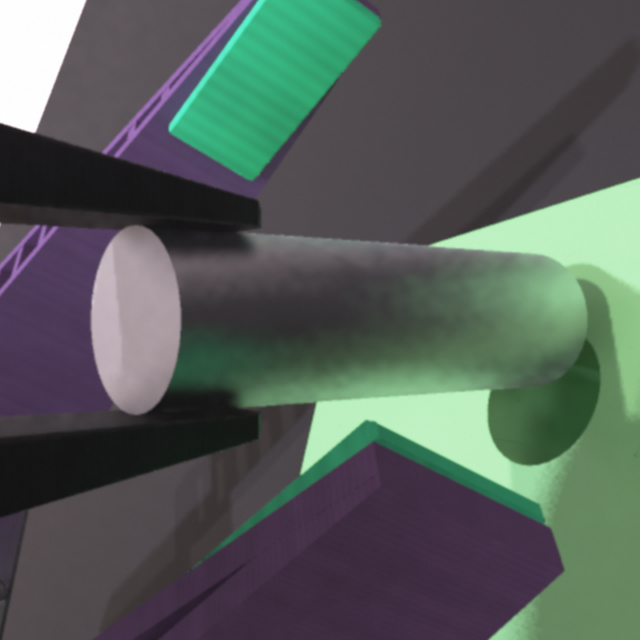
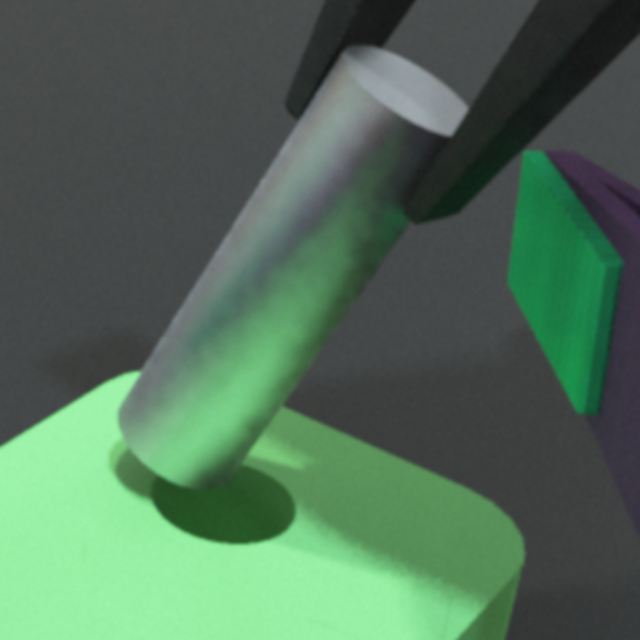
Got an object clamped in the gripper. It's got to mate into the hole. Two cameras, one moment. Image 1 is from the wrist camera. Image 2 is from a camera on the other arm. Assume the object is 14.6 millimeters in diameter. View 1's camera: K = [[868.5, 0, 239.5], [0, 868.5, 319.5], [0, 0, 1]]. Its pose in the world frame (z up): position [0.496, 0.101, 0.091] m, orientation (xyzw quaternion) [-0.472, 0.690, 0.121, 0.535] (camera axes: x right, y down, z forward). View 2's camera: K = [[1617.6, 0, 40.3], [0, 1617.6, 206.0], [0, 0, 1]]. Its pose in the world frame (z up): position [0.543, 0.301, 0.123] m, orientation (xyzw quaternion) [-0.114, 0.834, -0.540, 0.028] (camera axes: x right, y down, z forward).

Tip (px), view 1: (527, 319)
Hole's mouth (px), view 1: (540, 394)
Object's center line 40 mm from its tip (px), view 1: (222, 319)
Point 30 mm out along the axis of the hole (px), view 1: (315, 299)
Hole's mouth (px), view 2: (223, 500)
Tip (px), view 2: (176, 440)
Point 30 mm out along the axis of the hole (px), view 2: (259, 254)
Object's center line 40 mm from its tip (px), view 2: (364, 158)
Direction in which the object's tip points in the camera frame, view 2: [-0.42, 0.76, 0.49]
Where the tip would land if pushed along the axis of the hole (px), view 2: (171, 471)
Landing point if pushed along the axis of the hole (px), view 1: (554, 332)
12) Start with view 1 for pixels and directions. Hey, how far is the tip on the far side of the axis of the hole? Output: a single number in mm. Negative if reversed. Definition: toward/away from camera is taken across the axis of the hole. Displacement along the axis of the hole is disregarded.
2
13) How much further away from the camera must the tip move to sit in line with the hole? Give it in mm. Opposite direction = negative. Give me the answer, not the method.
-2
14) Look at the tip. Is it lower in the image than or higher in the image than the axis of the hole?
Higher
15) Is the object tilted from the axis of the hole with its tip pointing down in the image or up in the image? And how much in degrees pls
Up, 16°
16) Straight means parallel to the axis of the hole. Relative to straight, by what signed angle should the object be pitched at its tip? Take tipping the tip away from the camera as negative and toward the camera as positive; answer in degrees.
+15°
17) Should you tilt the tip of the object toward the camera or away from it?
toward
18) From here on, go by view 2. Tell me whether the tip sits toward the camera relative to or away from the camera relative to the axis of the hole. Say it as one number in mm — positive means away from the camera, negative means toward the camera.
4
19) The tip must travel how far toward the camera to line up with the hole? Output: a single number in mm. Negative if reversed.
4
